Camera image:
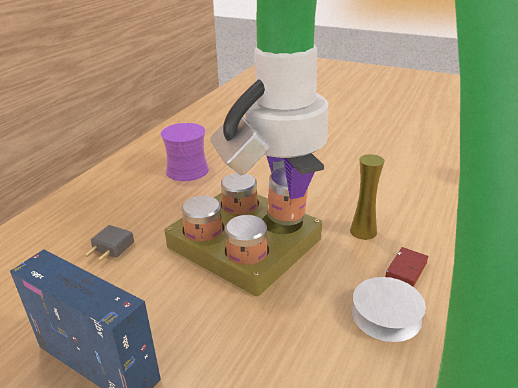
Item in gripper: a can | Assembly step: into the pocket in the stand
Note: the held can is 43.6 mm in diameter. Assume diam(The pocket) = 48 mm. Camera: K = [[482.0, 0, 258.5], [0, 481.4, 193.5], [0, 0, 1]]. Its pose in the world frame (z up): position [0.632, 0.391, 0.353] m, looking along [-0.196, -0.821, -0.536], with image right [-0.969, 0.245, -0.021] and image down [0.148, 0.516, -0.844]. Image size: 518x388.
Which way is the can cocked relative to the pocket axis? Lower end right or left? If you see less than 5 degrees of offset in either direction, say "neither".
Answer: neither

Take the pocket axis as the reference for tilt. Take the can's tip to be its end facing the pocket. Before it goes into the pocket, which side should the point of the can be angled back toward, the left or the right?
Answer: It should be angled back toward the right.

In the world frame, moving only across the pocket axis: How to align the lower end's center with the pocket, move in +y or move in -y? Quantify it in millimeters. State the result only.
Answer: +y, 0.1 mm

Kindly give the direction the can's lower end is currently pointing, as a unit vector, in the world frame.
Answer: [0.04, -0.07, -1.00]

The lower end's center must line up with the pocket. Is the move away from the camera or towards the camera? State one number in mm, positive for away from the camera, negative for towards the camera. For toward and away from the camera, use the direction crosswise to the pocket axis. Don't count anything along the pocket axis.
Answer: -1.4

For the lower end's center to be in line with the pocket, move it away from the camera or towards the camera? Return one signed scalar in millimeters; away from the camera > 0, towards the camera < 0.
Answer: -1.4

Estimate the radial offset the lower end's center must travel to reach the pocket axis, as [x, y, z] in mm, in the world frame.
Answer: [4.3, 0.1, 0.0]

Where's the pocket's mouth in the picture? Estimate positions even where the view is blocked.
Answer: (282, 221)

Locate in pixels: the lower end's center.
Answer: (285, 214)

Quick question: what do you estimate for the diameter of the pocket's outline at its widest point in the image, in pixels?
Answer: 41 px

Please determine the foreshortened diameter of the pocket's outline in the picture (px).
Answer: 24 px

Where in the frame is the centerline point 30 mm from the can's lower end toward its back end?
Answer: (287, 193)

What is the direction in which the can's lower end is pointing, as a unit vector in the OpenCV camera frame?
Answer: [-0.04, 0.81, 0.58]

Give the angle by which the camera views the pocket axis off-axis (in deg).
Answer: 54 degrees

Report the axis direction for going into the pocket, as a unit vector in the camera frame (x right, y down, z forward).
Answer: [0.02, 0.84, 0.54]

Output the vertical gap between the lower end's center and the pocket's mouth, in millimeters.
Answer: 9.2 mm

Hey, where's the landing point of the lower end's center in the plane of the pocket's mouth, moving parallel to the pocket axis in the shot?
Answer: (285, 221)
